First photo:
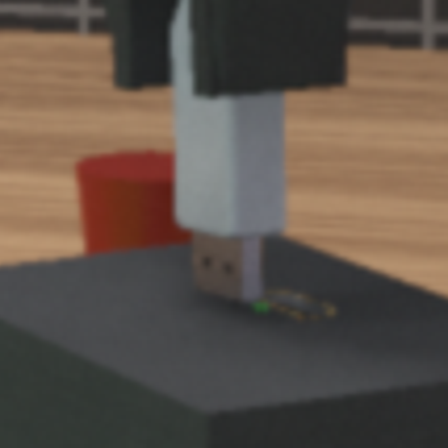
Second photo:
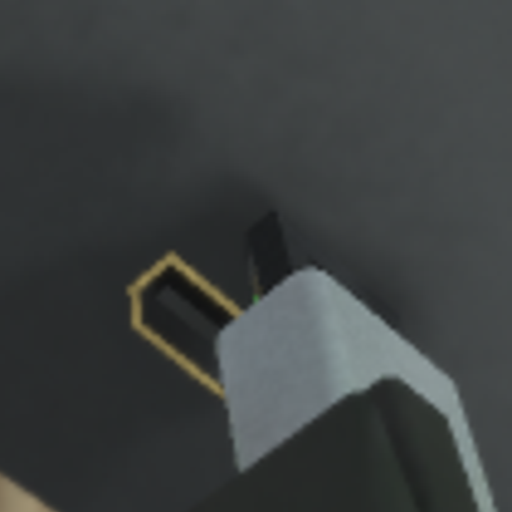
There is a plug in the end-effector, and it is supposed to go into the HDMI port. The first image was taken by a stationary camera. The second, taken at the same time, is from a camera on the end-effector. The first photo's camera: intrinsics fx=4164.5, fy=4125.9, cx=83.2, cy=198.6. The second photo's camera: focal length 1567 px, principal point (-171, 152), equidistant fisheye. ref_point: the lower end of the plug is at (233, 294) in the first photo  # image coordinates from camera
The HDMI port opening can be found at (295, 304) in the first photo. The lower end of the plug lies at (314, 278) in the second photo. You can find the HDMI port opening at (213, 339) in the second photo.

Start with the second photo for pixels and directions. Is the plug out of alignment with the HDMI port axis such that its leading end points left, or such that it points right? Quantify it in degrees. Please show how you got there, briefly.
Leading end at (314, 278)
10 mm back along its center line: (340, 373)
If it were straight, that would be at (335, 367)
The difference has a component of 4.2 px right
At about 15.0 px/mm, that's 4.2 / 15.0 = 0.3 mm
Its tail end leans asin(0.3 / 10) = 2° that way, so its leading end points left
Answer: left, 2 deg
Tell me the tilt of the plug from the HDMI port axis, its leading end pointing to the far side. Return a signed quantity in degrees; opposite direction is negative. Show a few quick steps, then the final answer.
If it were straight, the plug would be seen about 37° from end-on
It's seen about 40° from end-on
Its tail end leans 40 - 37 = 3° to the far side, so its leading end points to the near side
Answer: -3
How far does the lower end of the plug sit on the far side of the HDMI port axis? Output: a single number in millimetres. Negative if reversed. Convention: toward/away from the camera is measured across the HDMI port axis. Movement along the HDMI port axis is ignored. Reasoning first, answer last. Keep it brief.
The second photo: leading end at (314, 278), HDMI port at (213, 339)
The first photo: leading end at (233, 294), HDMI port at (295, 304)
Let g be the gap along the axis, d the offset away from the second photo's camera, and s the offset to the right in the second photo
s ≈ 8.1 mm
In the second photo it looks -3.2 mm out along the axis: 0.62 g + 0.78 d - 0.04 s = -3.2
In the first photo it looks 1.3 mm out along the axis: 0.97 g + 0.22 d + 0.01 s = 1.3
Solving: g = 2.6 mm, d = -5.7 mm
Answer: -5.7
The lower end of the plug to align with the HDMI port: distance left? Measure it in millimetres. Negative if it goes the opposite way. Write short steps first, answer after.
Leading end at (314, 278), HDMI port at (213, 339)
Gap along the axis ≈ 2.5 mm
Pushed straight in, it lands at (309, 258)
Its miss has a component of 109.9 px right
Scale that way ≈ 13.52 px/mm
Offset = 109.9 / 13.52 = 8.1 mm
Answer: +8.1
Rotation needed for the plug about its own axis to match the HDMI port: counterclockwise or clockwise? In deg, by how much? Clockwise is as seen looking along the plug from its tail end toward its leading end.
0 deg
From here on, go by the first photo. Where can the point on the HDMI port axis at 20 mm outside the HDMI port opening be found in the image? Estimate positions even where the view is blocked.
(296, 161)
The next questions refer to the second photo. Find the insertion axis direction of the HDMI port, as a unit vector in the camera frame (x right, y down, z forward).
[0.11, -0.51, 0.85]
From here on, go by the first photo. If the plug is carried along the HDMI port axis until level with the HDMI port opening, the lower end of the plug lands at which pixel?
(233, 312)
